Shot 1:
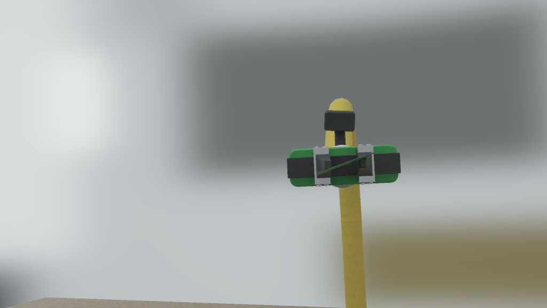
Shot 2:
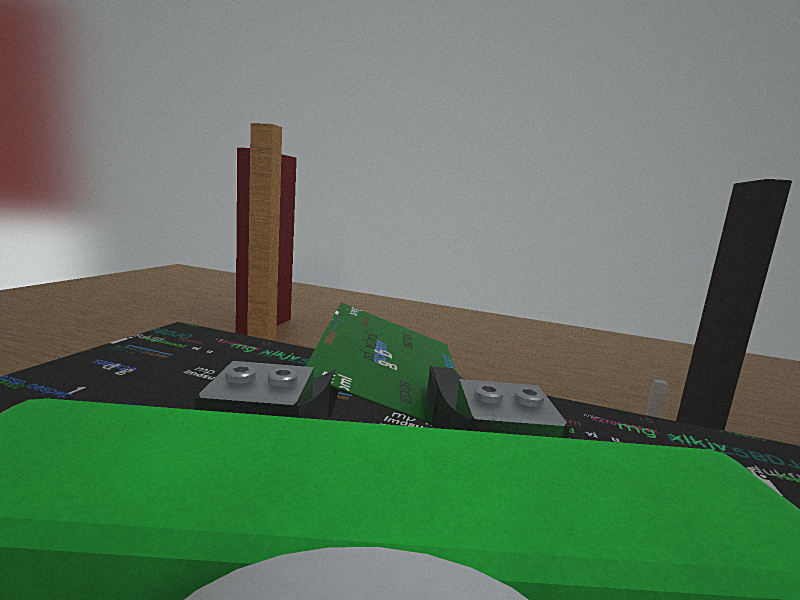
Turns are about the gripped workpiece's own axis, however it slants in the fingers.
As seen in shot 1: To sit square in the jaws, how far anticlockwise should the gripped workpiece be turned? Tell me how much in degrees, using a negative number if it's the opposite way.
-17
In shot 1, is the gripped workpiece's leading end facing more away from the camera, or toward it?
toward
